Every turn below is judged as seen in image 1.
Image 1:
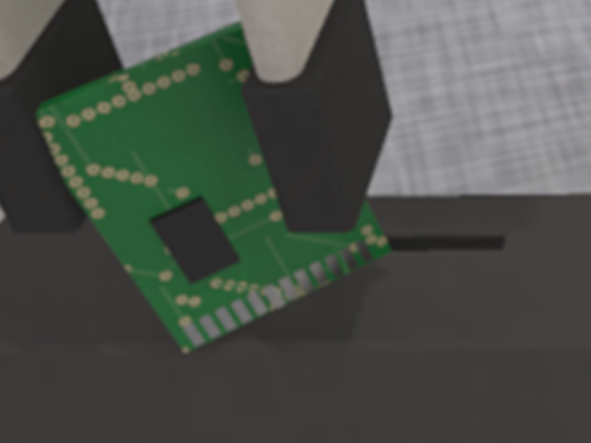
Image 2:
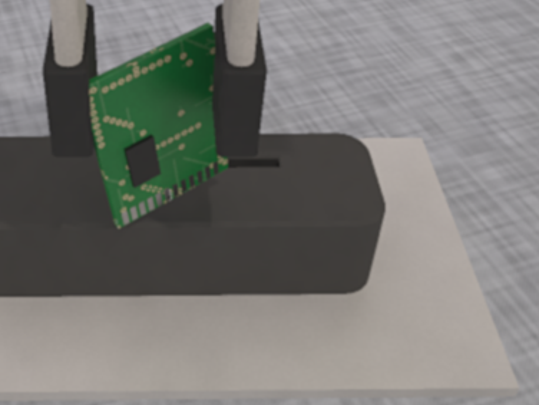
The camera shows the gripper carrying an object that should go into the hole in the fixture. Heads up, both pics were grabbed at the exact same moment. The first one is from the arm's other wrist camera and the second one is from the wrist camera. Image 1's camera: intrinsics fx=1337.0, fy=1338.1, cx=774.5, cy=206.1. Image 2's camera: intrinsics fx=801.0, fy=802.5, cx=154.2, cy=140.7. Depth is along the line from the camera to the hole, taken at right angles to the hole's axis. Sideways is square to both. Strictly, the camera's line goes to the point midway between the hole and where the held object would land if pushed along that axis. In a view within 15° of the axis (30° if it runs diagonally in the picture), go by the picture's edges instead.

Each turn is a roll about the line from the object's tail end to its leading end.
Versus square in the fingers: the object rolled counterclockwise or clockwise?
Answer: counterclockwise
